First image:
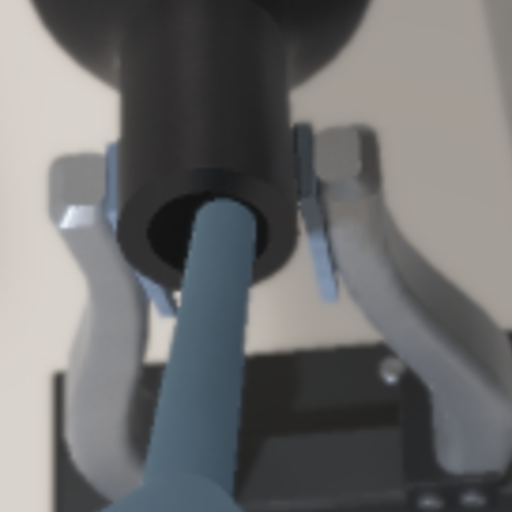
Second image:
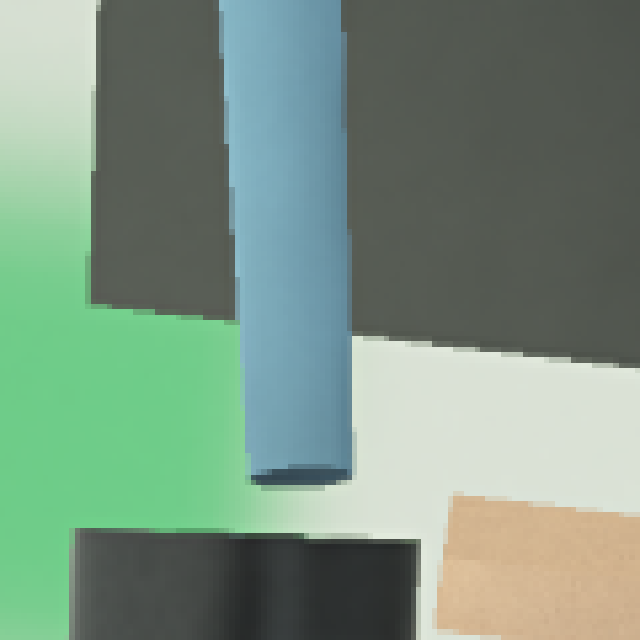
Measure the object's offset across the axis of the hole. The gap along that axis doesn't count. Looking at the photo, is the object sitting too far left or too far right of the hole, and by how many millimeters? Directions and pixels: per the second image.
Too far right, 3.1 mm
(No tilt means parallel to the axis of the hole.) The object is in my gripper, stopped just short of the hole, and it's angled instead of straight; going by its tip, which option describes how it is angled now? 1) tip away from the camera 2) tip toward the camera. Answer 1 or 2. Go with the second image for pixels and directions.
2
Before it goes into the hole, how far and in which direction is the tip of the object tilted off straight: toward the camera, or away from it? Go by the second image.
10.7° toward the camera
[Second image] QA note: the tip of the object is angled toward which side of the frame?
Right
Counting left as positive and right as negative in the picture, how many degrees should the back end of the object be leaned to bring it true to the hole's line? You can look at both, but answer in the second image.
-4.2°
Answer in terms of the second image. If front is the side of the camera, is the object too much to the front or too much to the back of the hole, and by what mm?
Too much to the back, 4.8 mm.
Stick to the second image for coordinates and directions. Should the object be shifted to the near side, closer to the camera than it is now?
Yes
